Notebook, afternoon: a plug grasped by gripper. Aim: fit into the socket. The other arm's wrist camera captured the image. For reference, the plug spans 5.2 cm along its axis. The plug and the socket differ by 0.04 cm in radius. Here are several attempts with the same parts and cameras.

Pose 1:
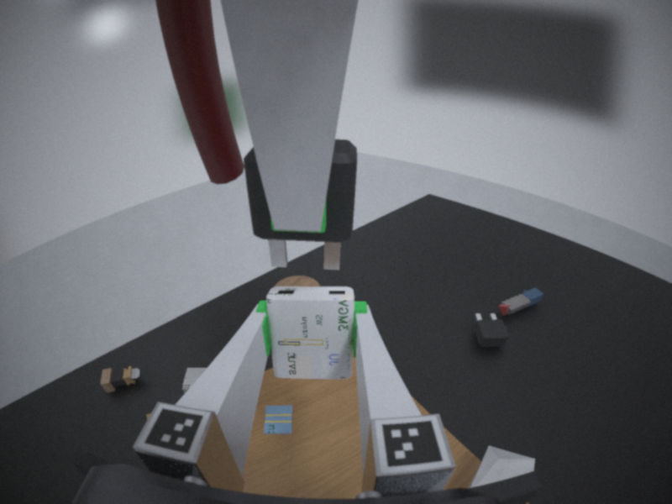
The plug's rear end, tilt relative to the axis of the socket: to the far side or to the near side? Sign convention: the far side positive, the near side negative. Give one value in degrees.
-24
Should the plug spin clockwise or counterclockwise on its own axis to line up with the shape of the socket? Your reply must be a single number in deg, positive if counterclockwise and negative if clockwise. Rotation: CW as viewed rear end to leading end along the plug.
2
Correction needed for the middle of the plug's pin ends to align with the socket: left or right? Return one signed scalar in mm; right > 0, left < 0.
2.1
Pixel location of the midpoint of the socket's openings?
(311, 292)

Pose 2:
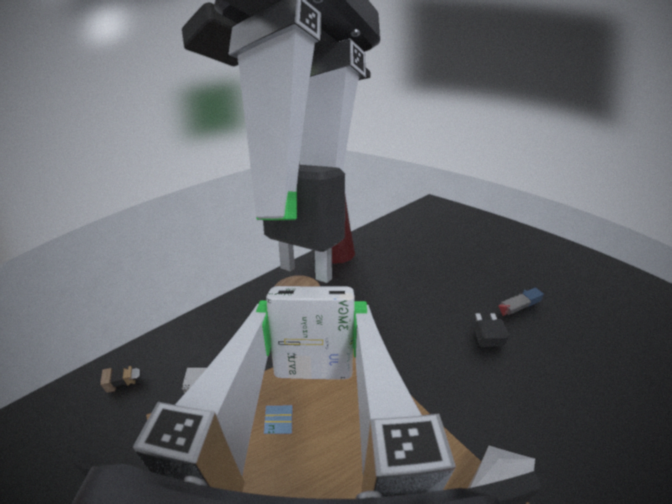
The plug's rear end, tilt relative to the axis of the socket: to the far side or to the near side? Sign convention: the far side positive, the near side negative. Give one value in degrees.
-10
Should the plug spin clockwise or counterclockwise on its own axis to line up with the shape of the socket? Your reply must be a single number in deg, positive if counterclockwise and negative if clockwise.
31
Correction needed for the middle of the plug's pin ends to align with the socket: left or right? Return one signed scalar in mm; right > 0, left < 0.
2.7
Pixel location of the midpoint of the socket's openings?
(311, 292)

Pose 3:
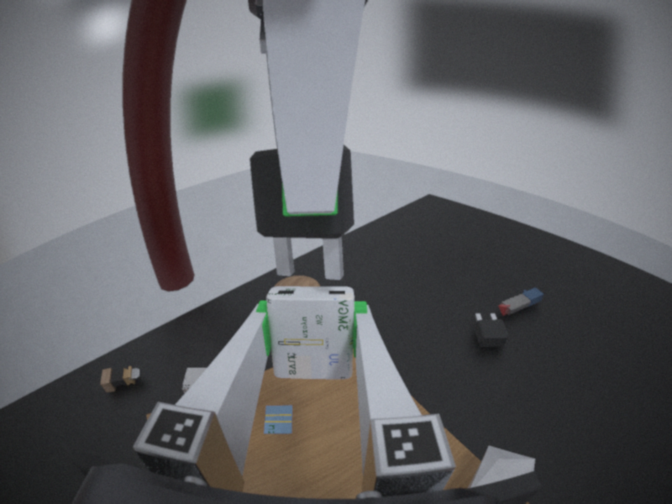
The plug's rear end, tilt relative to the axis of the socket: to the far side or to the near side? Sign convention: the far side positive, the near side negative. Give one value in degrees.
-3
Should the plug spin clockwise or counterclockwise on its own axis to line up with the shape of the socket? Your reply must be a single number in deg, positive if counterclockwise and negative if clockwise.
19
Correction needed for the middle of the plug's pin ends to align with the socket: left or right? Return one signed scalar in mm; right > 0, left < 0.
0.6
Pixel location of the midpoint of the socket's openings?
(311, 292)

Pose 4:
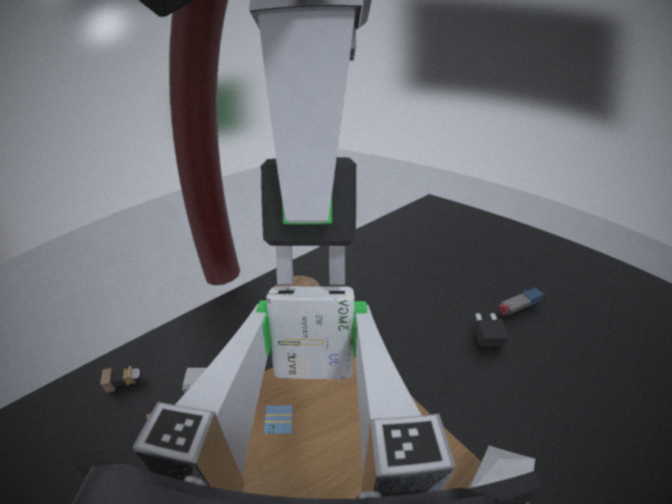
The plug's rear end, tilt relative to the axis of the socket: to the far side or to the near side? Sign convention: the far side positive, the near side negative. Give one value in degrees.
0
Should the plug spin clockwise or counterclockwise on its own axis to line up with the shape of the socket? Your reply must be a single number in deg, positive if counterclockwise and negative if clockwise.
0
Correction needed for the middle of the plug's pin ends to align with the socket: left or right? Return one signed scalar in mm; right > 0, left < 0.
0.0
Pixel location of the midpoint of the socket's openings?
(311, 292)

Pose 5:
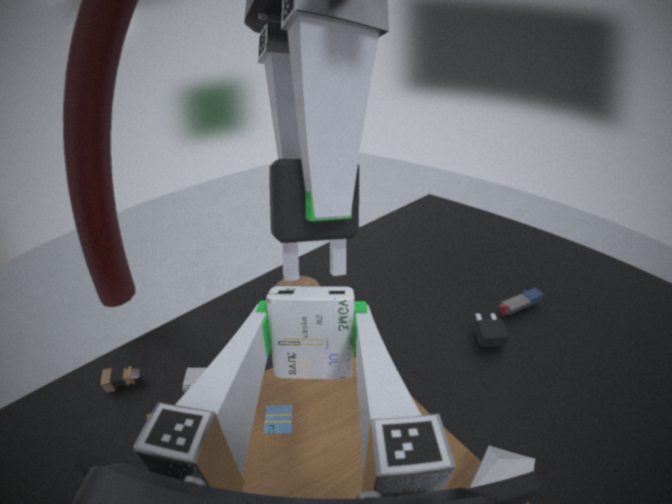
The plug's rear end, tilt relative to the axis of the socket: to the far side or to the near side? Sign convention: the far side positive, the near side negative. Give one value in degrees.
0
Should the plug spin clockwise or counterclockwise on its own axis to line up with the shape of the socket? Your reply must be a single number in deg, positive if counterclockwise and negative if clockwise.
-19
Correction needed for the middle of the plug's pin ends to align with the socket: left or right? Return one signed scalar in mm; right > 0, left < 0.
-1.8
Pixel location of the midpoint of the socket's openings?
(311, 292)

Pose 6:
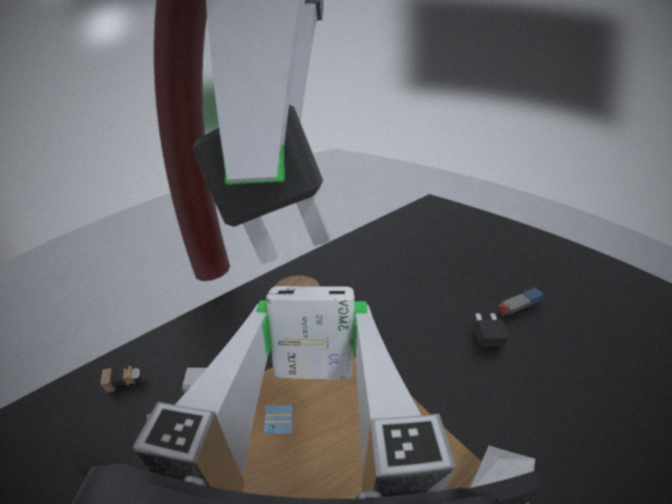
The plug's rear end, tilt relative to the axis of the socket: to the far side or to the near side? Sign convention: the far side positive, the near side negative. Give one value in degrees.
-4
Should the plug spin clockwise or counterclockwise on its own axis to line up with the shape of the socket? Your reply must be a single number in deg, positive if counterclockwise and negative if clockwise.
6
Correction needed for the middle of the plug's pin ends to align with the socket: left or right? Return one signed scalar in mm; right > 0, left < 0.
5.7
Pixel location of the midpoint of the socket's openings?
(311, 292)

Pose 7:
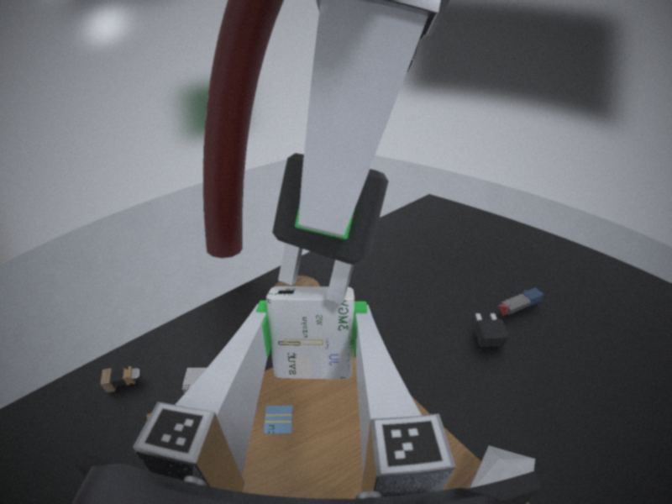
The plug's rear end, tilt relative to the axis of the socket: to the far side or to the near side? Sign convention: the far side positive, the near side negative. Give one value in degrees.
-2
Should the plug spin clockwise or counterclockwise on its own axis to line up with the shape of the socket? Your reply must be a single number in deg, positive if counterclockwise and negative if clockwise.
21
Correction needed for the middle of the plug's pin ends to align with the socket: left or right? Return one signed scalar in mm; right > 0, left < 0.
0.4
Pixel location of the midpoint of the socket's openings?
(311, 292)

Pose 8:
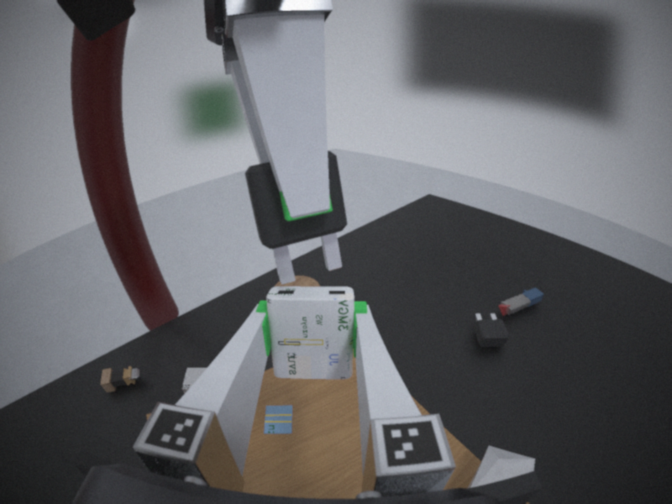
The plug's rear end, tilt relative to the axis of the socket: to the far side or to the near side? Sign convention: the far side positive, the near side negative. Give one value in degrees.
-4
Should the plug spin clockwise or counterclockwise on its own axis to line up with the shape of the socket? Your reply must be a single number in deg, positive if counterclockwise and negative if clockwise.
-20
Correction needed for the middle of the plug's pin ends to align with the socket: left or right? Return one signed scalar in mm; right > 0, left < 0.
-0.2
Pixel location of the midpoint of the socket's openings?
(311, 292)
